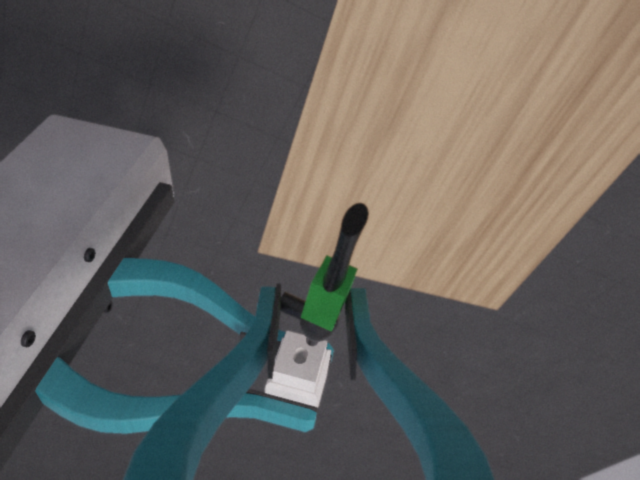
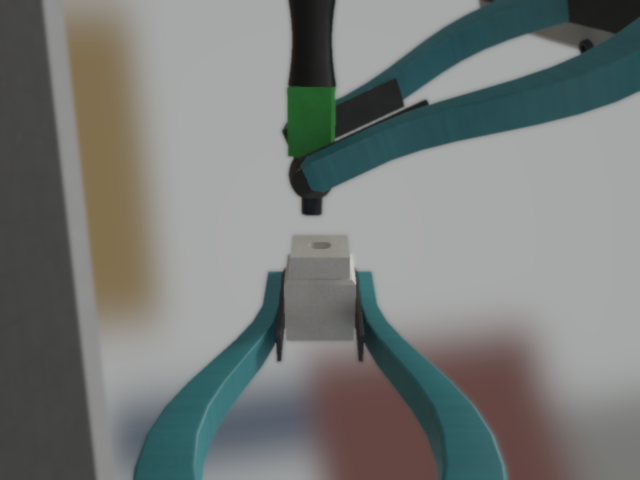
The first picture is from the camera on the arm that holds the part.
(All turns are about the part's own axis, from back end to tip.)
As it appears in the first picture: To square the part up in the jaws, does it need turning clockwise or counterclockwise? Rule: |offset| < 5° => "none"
counterclockwise
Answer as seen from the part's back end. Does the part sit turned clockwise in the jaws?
yes
